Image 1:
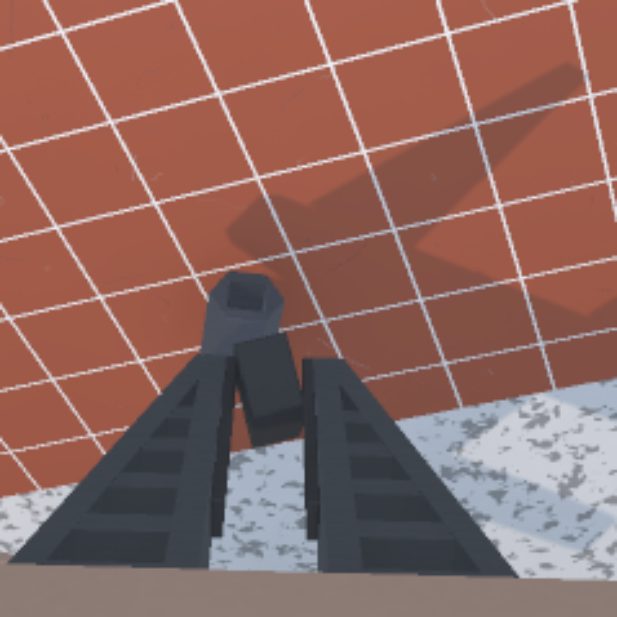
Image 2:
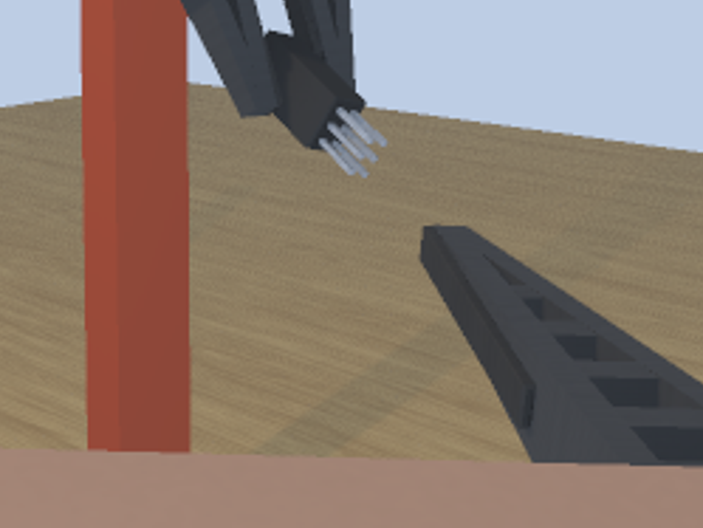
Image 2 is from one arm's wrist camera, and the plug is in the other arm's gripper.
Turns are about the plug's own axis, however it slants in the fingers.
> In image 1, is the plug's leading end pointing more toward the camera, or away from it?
Away
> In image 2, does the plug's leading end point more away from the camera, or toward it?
Toward
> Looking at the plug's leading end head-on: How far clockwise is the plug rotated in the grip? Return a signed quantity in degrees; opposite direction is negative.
+16
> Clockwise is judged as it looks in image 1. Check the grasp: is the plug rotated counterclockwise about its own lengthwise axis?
Yes
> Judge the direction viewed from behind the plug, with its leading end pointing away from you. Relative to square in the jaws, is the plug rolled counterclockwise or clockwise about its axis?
Counterclockwise
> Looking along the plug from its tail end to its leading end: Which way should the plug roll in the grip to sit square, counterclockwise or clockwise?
Clockwise
